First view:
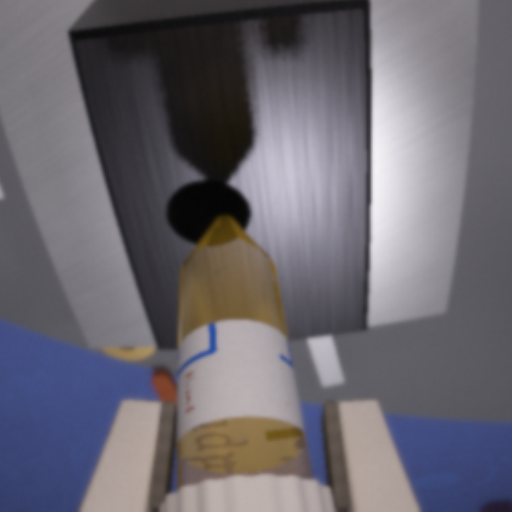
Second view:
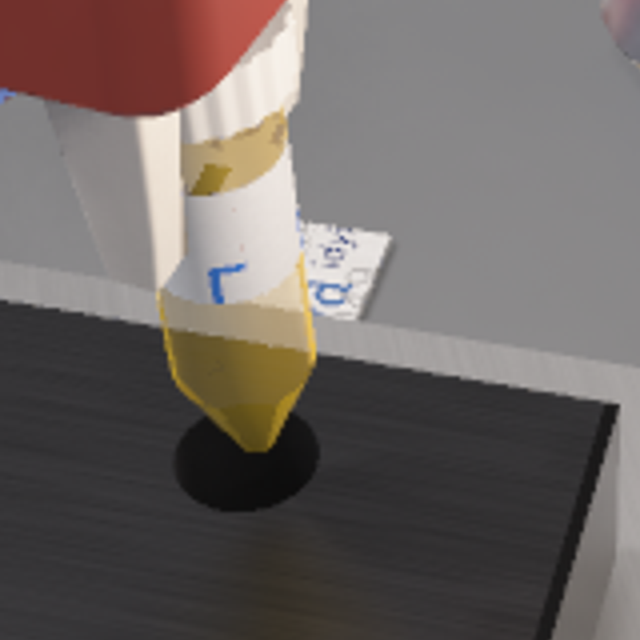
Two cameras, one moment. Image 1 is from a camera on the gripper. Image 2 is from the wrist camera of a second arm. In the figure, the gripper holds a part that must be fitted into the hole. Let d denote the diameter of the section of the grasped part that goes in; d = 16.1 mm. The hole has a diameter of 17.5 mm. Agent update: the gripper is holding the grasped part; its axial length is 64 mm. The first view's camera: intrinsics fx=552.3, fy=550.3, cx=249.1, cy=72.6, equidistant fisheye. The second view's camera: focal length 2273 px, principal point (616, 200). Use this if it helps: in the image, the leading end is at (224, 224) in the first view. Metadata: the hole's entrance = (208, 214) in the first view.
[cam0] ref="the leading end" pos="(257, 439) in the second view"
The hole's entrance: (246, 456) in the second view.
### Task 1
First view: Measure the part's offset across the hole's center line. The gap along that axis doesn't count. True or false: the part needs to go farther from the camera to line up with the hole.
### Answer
True
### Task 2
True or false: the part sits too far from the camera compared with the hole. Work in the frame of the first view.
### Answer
False
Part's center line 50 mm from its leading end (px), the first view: (243, 466)
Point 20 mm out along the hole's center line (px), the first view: (205, 282)
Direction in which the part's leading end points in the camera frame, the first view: [-0.08, -0.39, 0.92]
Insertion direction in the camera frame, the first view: [-0.03, -0.39, 0.92]
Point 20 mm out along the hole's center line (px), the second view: (230, 339)
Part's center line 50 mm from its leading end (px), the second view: (203, 120)
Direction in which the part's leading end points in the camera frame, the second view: [0.00, 0.72, 0.70]
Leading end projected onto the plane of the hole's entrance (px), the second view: (263, 484)
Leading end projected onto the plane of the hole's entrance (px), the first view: (224, 199)
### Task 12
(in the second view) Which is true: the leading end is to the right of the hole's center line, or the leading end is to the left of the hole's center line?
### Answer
Right
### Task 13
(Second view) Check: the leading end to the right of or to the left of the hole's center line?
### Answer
Right
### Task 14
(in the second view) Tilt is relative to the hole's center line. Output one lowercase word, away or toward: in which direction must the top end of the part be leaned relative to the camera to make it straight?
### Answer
away
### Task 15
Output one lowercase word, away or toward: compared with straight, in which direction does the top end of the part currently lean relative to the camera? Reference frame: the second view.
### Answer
toward
